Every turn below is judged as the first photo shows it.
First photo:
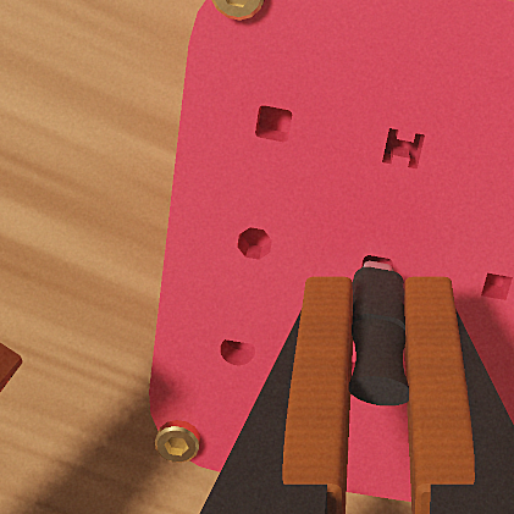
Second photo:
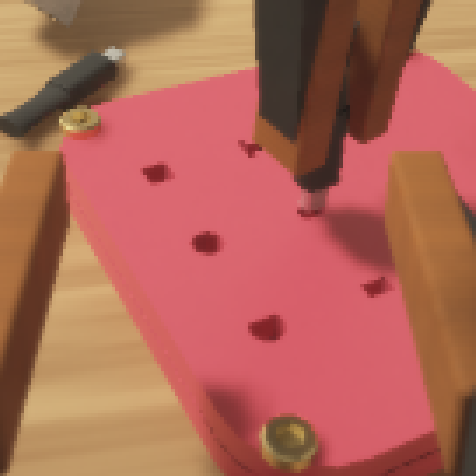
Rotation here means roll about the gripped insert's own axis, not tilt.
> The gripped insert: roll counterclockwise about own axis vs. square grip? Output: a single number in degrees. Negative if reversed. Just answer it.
-11.5
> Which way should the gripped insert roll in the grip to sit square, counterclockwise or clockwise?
Counterclockwise
